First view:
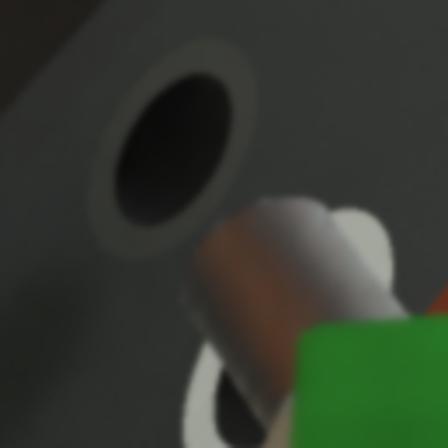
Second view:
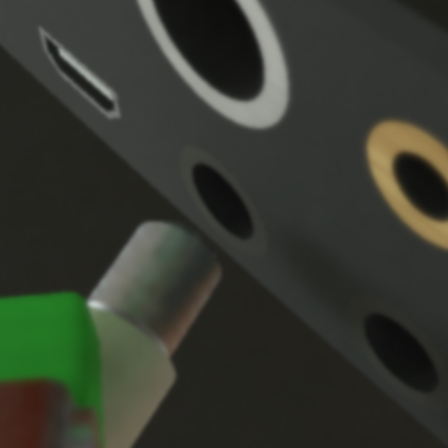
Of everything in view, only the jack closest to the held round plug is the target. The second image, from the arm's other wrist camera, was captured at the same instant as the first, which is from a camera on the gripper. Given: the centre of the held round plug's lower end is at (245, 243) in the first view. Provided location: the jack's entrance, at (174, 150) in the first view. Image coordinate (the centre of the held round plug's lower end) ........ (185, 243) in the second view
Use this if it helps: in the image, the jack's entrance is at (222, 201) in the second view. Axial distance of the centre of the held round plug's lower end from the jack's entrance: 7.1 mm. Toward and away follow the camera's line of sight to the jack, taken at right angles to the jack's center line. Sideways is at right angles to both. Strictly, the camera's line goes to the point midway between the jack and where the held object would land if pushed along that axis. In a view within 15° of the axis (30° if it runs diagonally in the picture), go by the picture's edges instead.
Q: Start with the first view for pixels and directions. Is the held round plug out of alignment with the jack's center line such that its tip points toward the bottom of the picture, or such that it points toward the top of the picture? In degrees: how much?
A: 20° up
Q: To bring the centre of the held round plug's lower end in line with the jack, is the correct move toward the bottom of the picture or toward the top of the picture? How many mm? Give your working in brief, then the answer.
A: Tip at (245, 243), jack at (174, 150)
Gap along the axis ≈ 7.1 mm
Pushed straight in, it lands at (156, 191)
Its miss has a component of 44.6 px toward the bottom of the picture
Scale that way ≈ 16.43 px/mm
Offset = 44.6 / 16.43 = 2.7 mm
Final answer: 2.7 mm up
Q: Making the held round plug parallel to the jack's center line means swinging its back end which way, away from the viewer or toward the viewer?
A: away
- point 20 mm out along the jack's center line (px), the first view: (440, 298)
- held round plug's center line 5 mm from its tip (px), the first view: (287, 303)
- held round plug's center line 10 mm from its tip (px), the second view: (137, 316)
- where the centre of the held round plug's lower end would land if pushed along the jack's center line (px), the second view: (236, 206)
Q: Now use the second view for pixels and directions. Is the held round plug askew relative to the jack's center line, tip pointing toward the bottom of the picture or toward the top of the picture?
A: up
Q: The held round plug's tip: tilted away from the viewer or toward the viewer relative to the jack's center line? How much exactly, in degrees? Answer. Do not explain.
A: 12° away
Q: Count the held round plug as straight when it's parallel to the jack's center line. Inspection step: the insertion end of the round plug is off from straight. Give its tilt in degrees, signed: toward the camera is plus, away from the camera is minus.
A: -12°
